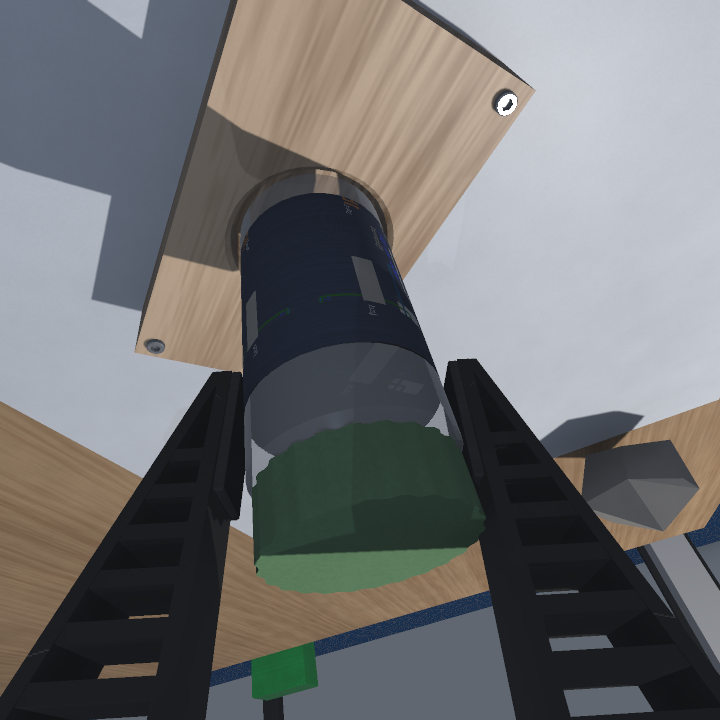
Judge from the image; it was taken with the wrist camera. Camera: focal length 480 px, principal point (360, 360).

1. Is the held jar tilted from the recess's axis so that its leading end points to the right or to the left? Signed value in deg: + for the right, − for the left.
0
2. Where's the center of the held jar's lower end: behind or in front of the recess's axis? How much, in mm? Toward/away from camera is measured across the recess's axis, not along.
4.9 mm in front
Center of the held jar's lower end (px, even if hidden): (311, 236)
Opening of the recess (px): (311, 248)
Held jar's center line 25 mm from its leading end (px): (322, 294)
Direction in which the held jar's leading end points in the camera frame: [-0.18, -0.73, 0.66]
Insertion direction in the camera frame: [-0.18, -0.73, 0.66]
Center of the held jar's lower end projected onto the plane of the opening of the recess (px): (310, 233)
